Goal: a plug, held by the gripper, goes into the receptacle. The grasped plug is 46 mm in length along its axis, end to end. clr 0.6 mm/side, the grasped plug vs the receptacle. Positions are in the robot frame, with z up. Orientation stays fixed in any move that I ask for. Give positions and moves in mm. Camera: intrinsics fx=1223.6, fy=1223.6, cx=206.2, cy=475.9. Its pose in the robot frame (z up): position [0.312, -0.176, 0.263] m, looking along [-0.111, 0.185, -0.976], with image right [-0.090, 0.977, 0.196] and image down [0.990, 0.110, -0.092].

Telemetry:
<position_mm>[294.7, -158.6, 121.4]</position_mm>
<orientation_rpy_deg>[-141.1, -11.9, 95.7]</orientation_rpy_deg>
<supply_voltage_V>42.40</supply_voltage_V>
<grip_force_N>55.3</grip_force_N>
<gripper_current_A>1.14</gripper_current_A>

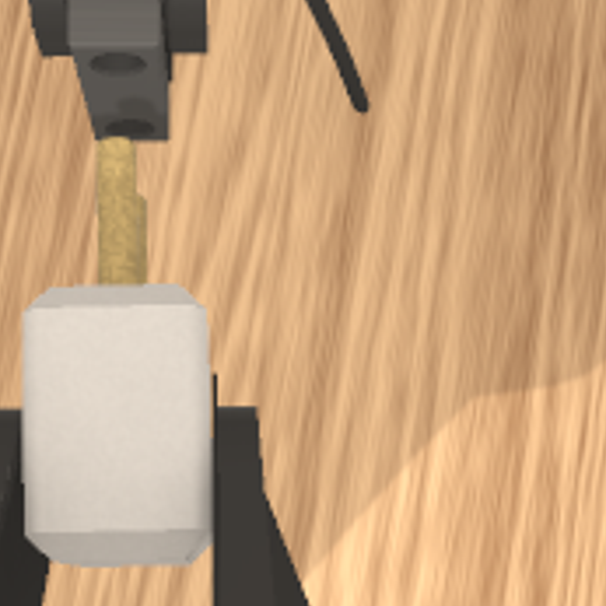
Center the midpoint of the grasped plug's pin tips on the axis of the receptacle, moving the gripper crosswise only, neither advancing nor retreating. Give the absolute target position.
[294.7, -158.4, 121.8]
